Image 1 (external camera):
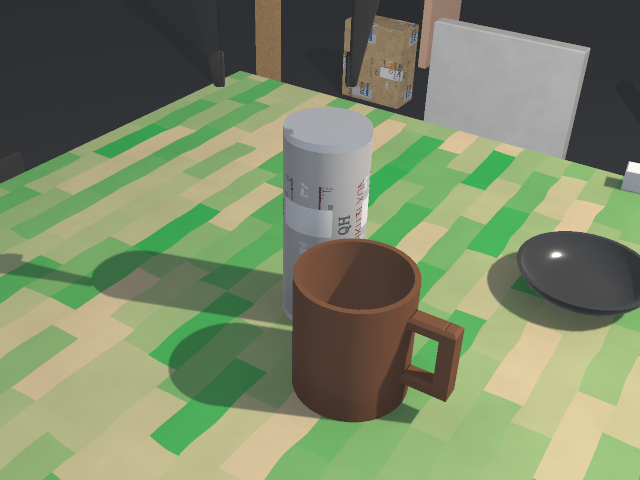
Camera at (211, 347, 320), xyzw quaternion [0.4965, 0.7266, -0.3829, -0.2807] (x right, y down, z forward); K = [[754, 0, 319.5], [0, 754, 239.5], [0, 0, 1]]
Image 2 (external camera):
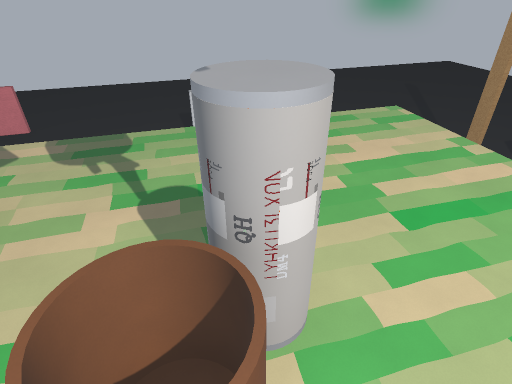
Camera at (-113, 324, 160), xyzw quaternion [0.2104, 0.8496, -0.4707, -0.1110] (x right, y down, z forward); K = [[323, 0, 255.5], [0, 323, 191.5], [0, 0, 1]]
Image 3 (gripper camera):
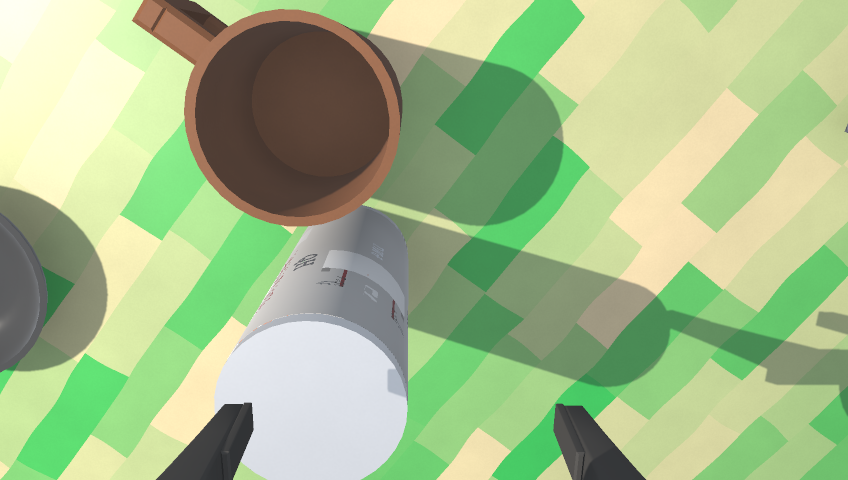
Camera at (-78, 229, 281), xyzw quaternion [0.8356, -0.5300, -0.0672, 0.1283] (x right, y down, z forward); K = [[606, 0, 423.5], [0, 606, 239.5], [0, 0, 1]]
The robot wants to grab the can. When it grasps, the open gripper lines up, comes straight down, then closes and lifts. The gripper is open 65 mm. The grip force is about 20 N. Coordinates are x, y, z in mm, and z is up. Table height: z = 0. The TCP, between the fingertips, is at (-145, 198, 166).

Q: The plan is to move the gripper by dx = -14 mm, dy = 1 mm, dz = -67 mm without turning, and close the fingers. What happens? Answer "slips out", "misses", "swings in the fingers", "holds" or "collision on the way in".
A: collision on the way in

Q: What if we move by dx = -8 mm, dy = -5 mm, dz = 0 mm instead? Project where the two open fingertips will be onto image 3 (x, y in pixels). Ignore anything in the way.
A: (261, 451) and (555, 452)

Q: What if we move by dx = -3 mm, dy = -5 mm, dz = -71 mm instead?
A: (318, 307) and (514, 308)

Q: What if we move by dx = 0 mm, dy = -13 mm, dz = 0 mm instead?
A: (311, 436) and (607, 437)
